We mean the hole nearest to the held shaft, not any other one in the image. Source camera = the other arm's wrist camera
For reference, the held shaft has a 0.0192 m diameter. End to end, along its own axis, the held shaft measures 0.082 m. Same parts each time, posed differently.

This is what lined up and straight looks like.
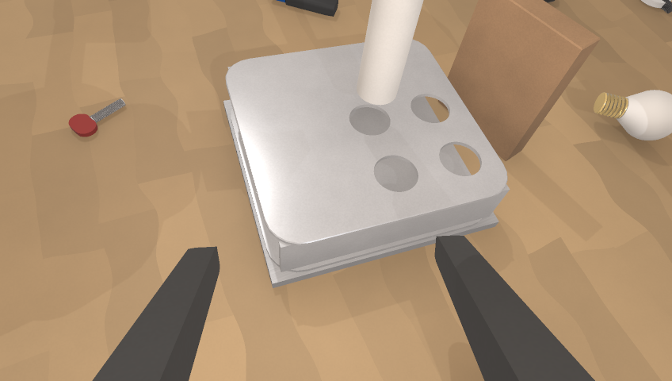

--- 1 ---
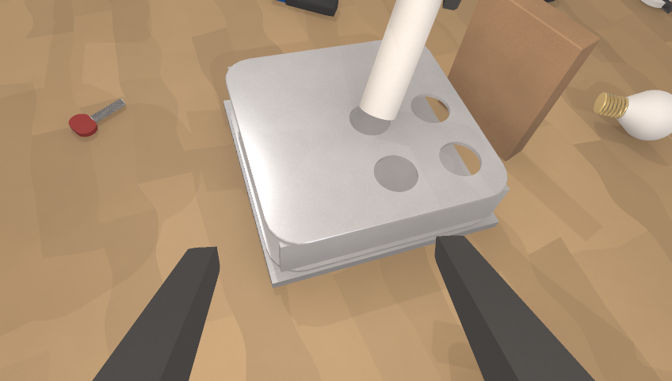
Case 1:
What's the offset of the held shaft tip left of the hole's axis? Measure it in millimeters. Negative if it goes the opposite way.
-2.8
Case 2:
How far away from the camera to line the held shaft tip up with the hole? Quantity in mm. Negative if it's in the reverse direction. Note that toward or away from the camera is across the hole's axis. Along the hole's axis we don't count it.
-1.9

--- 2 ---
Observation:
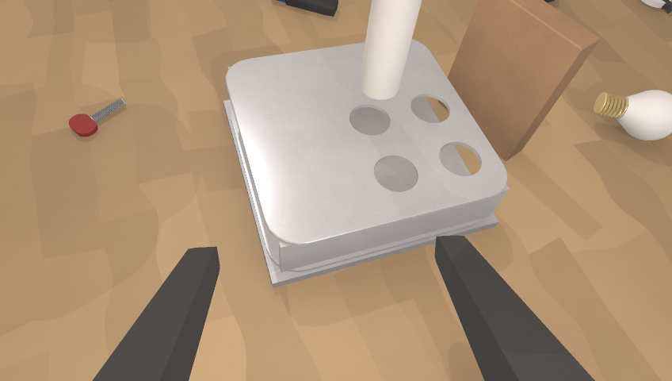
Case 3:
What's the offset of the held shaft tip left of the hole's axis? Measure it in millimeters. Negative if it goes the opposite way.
-0.4
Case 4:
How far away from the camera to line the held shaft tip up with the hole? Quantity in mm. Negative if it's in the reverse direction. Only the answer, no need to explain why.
-4.6

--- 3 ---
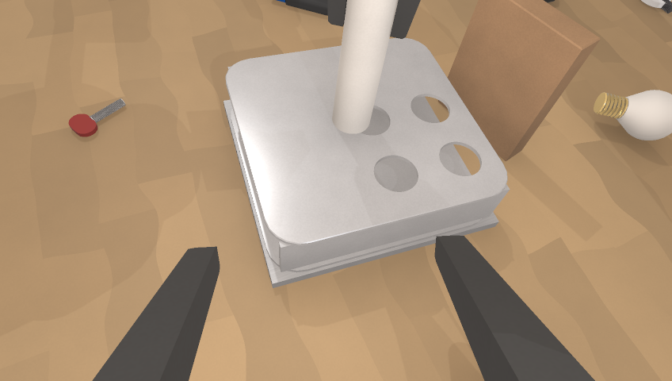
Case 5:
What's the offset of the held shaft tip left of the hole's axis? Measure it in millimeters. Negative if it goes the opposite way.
9.4
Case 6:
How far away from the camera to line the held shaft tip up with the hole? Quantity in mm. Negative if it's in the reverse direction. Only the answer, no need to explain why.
2.7
